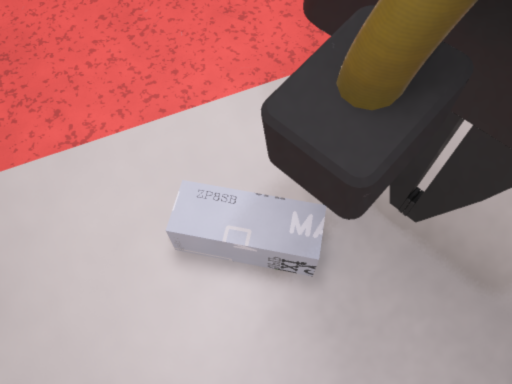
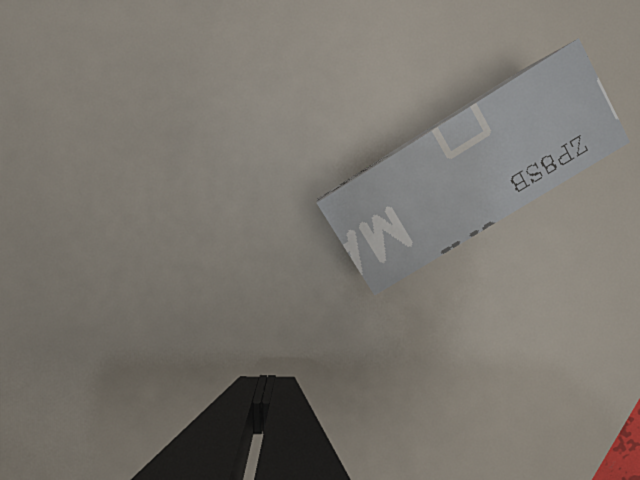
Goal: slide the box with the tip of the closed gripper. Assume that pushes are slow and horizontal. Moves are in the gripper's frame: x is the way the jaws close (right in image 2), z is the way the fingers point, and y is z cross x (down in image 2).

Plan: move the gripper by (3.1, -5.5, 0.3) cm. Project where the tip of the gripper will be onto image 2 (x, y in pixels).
(373, 212)

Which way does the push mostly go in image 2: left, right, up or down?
up

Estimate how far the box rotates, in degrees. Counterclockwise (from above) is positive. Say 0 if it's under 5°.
-9
